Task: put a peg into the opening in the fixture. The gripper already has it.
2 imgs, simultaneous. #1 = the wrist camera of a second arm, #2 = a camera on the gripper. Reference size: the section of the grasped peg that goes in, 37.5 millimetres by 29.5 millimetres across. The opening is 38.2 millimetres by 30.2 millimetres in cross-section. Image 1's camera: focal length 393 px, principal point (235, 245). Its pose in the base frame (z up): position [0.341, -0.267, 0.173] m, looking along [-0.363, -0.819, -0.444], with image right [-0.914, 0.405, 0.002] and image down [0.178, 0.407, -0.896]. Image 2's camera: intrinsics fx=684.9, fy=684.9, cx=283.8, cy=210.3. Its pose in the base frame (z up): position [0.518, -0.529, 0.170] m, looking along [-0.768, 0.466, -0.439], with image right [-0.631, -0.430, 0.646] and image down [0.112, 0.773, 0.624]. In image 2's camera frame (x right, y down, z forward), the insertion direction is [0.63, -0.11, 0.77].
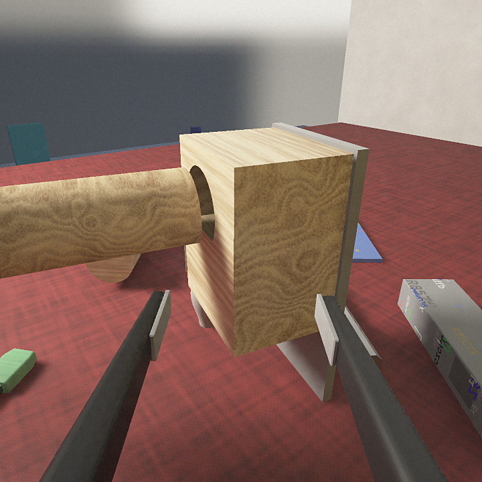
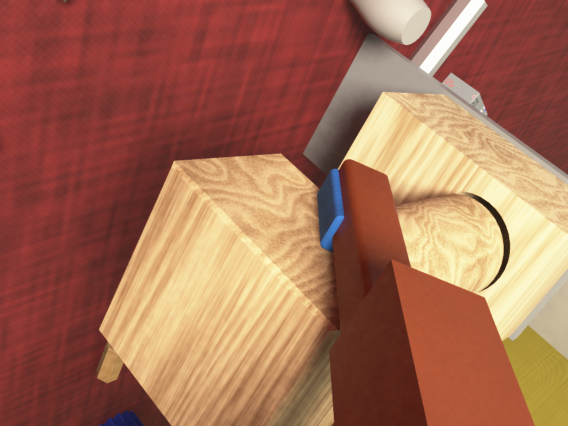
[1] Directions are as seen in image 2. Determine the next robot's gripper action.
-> It's lined up and straight, so push it straight in.
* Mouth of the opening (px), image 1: (199, 206)
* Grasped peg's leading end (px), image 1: (188, 208)
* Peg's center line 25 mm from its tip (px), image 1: (133, 216)
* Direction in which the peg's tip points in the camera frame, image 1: [0.92, -0.17, 0.36]
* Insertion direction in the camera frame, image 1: [0.91, -0.18, 0.36]
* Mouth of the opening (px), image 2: (459, 242)
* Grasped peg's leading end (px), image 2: (452, 245)
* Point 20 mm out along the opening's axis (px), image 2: (433, 251)
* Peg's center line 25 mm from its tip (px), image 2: (419, 256)
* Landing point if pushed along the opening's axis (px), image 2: (459, 242)
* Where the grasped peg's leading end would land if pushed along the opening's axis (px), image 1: (199, 206)
